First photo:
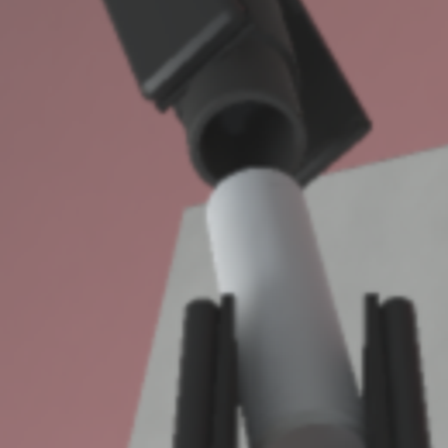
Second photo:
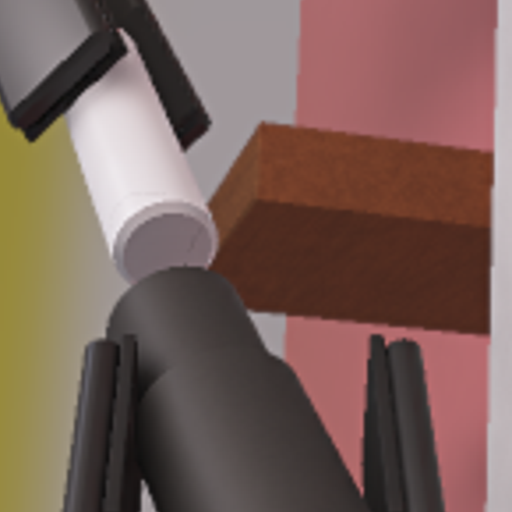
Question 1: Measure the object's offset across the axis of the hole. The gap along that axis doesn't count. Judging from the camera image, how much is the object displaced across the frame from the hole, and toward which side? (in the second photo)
3 mm toward the right
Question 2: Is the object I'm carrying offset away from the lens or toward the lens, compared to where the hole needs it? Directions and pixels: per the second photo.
It's offset toward the lens.
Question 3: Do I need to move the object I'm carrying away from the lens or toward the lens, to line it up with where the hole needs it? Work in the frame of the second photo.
I need to move it away from the lens.
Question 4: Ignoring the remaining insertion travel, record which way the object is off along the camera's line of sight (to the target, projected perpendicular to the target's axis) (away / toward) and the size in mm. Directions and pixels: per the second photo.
Toward, 1 mm
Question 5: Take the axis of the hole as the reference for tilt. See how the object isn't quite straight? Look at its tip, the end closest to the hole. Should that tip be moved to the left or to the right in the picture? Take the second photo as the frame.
Right
